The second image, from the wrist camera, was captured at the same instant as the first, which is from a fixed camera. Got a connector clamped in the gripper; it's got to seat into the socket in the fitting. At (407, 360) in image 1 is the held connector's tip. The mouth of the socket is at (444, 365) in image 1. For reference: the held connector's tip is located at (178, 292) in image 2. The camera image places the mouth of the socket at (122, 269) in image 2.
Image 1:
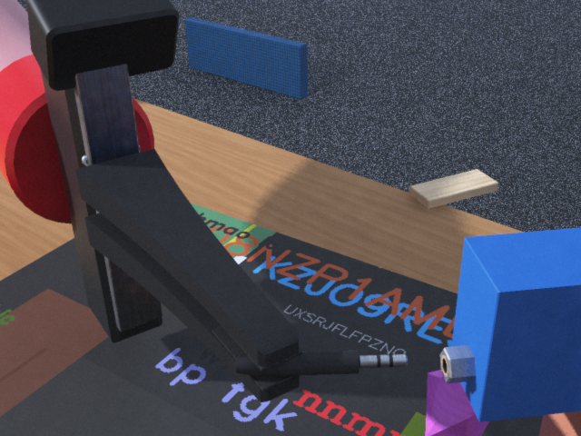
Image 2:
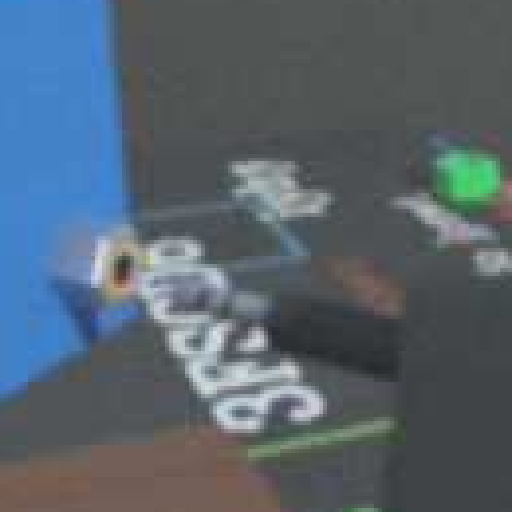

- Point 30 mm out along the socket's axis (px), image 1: (339, 376)
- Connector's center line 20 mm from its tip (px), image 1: (336, 362)
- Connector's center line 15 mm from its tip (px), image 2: (288, 321)
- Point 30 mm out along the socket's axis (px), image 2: (353, 315)
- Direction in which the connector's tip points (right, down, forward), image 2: [-0.86, -0.22, 0.47]
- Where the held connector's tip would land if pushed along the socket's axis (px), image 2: (104, 277)
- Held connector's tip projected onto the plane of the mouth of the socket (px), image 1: (441, 357)

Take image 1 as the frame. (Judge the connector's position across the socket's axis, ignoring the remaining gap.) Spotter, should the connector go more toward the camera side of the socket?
Yes

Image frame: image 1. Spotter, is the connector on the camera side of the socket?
No

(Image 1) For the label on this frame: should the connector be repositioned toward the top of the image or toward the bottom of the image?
Bottom

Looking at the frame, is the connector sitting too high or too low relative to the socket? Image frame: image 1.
Too high

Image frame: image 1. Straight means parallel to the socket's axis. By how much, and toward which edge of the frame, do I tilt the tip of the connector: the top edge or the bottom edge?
4° toward the top edge

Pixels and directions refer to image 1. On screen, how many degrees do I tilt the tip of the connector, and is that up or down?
4°, up

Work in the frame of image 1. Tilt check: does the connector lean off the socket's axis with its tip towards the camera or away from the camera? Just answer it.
Towards

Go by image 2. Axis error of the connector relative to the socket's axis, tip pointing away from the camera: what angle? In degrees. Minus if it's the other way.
5

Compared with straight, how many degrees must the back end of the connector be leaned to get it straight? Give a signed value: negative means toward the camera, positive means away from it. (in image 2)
+5°
